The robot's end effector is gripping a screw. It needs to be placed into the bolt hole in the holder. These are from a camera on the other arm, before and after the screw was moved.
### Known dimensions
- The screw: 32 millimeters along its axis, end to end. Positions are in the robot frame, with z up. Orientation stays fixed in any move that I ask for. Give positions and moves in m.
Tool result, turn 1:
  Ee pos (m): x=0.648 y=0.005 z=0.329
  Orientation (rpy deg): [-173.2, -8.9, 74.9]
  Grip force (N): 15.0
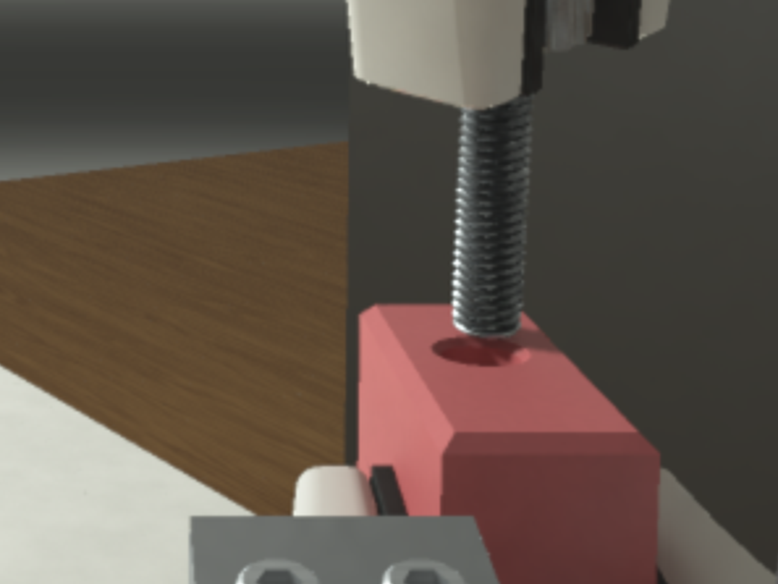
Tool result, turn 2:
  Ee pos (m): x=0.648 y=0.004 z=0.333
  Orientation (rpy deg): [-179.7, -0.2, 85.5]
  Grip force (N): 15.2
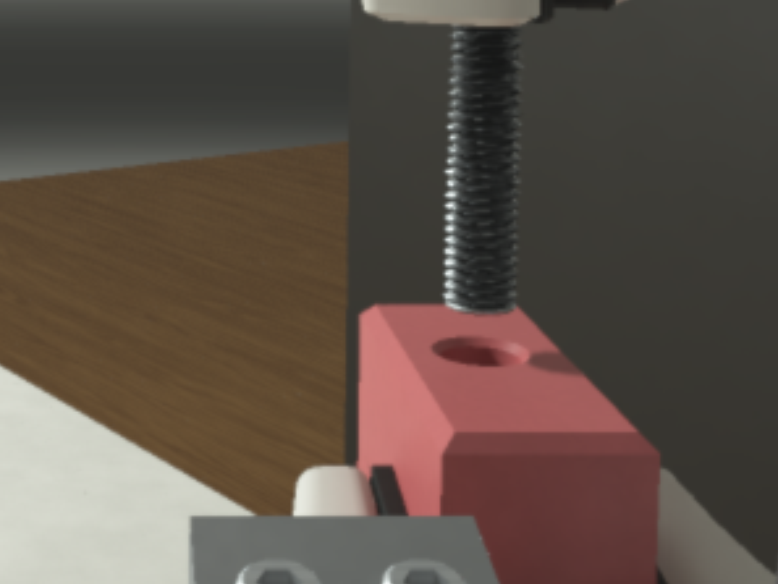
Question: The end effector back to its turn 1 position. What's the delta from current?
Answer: x=0.000 y=0.001 z=-0.004
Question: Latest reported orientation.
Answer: [-179.7, -0.2, 85.5]
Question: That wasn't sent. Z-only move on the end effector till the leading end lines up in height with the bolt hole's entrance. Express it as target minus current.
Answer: x=0.000 y=0.000 z=-0.004
